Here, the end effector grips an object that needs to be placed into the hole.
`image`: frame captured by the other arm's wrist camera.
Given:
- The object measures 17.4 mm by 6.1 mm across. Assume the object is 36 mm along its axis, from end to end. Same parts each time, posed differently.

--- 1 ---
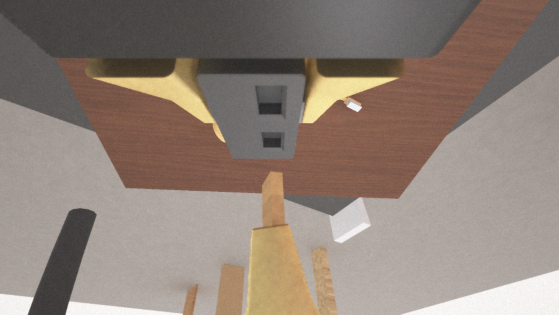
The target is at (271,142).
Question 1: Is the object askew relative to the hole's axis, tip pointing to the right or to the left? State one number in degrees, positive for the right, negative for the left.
-2.3
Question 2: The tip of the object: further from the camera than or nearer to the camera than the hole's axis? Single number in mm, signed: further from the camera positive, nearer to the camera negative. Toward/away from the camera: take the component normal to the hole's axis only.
-5
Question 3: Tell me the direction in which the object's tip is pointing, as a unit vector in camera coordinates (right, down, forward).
[-0.04, -0.86, 0.50]
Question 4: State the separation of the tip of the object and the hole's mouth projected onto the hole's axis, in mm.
23 mm

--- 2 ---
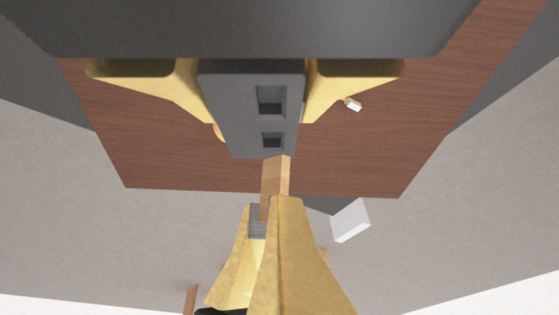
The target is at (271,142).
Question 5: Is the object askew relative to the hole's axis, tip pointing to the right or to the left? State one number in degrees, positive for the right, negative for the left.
+3.6
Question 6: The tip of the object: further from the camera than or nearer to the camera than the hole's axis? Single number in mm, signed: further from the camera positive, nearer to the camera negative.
+3
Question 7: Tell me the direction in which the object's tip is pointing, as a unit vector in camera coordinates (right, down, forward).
[0.07, -0.96, 0.26]
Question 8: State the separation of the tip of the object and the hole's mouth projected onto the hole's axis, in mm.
8 mm

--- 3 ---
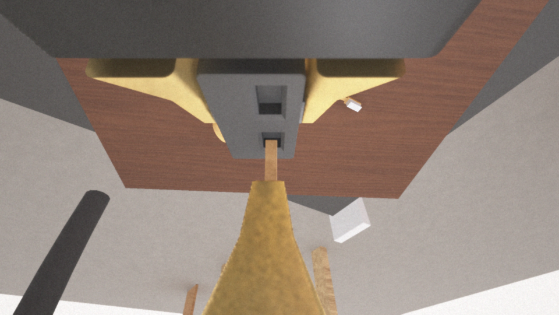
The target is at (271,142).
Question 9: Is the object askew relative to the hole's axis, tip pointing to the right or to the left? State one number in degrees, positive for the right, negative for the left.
0.0
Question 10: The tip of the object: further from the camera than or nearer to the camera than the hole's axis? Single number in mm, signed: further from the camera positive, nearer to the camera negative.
0
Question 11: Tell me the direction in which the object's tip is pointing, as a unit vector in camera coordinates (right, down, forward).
[0.00, -0.93, 0.37]
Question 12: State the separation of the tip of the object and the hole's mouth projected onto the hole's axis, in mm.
2 mm

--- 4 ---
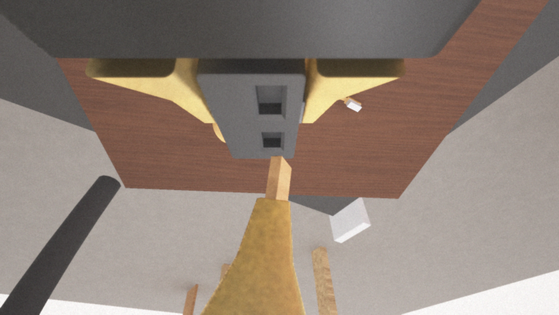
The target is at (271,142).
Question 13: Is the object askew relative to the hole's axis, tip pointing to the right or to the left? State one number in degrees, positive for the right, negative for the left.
+7.4
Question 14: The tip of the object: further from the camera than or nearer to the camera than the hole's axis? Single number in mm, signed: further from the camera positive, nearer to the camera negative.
0
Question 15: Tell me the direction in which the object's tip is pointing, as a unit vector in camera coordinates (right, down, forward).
[0.13, -0.91, 0.38]
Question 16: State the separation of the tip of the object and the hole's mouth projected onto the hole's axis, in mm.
12 mm

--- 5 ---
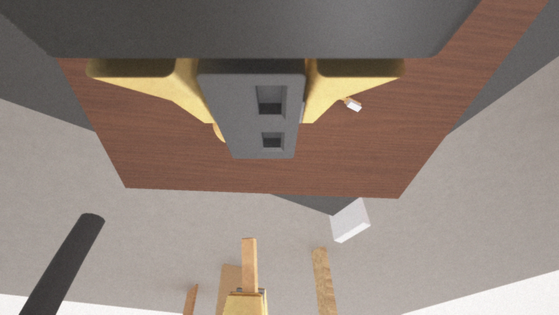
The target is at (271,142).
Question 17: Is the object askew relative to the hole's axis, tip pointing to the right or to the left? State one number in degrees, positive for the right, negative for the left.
-4.0
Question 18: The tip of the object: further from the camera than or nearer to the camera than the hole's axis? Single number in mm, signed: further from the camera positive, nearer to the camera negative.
+12
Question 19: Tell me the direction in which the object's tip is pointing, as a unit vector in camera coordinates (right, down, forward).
[-0.07, -0.94, 0.33]
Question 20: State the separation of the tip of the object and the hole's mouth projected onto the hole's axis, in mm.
52 mm

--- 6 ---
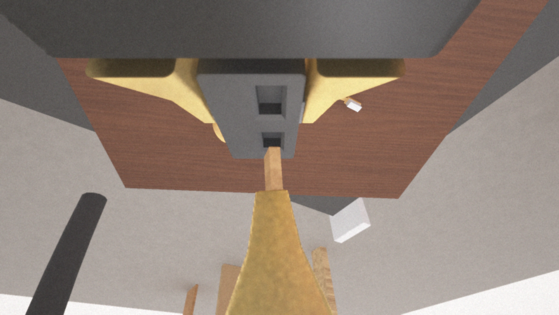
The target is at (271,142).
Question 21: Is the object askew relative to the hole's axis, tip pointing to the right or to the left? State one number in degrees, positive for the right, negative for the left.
-3.8
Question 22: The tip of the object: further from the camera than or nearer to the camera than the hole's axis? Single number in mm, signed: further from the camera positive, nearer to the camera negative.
+1
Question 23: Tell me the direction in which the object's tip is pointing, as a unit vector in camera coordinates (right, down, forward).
[-0.06, -0.95, 0.31]
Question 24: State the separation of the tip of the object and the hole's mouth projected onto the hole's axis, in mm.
6 mm
